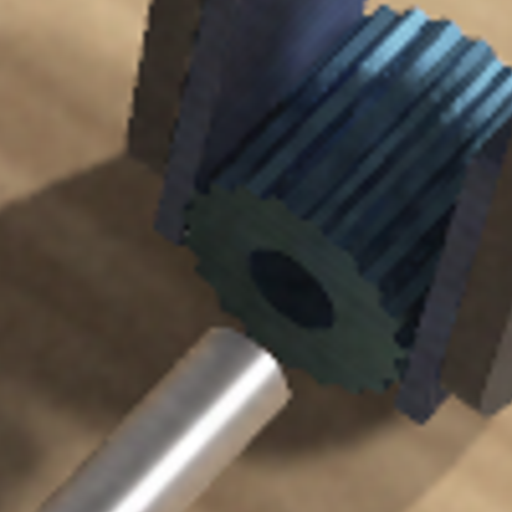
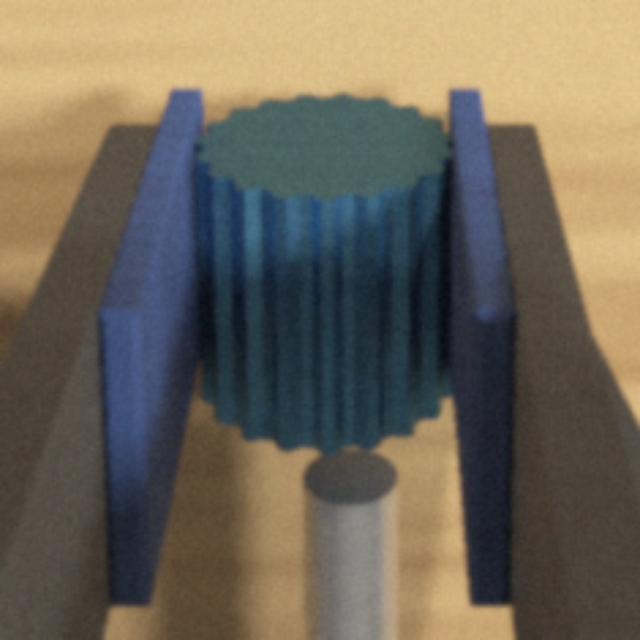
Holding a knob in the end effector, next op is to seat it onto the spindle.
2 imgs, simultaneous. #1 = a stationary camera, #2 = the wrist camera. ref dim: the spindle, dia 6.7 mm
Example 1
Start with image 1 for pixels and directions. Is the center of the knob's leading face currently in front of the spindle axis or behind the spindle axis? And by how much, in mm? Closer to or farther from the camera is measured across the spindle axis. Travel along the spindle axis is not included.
behind, 1 mm
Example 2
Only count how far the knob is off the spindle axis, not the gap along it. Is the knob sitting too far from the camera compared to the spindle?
Yes
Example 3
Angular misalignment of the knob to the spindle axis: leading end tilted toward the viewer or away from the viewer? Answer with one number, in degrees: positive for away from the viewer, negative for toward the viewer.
0
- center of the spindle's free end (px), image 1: [246, 367]
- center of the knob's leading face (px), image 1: [291, 289]
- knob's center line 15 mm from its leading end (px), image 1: [433, 140]
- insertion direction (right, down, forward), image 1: [-0.66, 0.65, -0.37]
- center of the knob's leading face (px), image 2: [327, 379]
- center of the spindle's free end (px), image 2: [350, 476]
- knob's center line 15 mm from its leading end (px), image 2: [325, 181]
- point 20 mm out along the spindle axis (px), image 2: [349, 214]
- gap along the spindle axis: 7 mm
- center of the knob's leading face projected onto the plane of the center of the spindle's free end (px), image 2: [328, 467]
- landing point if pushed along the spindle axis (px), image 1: [224, 360]
